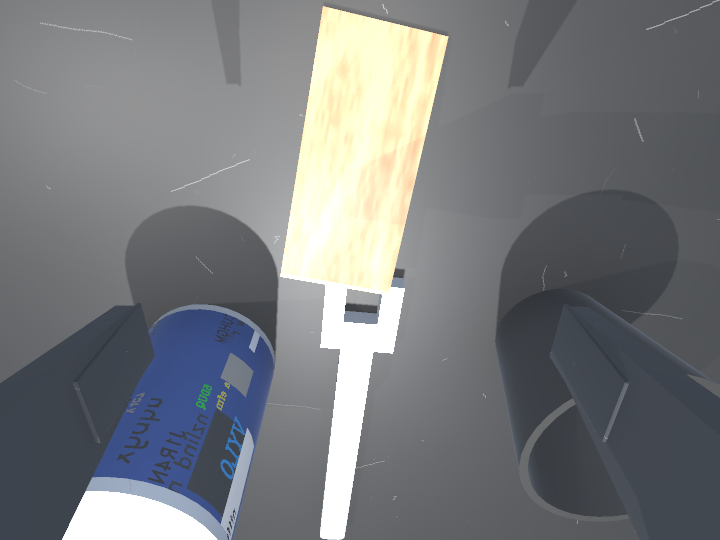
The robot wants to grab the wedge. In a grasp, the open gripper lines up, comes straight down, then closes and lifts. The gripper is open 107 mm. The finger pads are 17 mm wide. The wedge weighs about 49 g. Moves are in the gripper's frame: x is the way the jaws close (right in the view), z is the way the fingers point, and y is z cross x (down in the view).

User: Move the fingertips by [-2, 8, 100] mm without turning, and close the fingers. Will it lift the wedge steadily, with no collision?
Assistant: Yes.
